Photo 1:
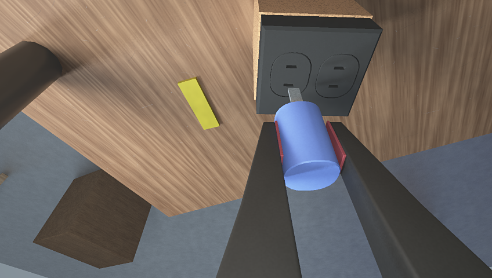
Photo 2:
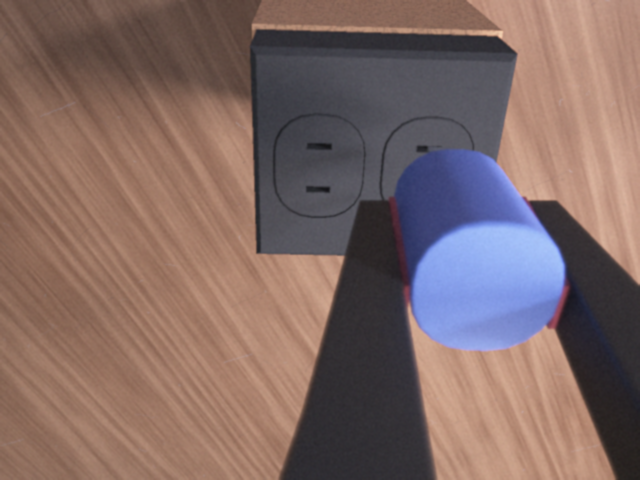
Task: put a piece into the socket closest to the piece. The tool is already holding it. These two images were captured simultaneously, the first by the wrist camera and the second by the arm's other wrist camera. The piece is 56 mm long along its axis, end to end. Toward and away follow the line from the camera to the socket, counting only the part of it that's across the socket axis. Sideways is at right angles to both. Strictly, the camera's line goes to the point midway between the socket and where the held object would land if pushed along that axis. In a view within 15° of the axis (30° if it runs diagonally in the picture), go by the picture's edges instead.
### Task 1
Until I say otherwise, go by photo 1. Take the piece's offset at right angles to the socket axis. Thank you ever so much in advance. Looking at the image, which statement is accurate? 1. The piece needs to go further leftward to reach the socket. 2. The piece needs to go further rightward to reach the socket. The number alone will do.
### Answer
2

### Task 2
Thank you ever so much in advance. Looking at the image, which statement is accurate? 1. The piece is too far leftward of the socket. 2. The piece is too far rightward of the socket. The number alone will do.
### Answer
1

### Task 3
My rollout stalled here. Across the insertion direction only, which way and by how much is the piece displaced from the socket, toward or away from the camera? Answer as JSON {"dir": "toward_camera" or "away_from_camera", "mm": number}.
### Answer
{"dir": "away_from_camera", "mm": 5.5}

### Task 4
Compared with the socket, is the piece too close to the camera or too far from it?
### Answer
Too far

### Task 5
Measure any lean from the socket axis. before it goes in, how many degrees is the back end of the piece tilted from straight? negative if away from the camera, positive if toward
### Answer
-5.5°

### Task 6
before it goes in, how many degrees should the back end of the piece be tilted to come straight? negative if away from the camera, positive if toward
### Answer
+5.5°

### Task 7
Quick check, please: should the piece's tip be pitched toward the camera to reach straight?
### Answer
No
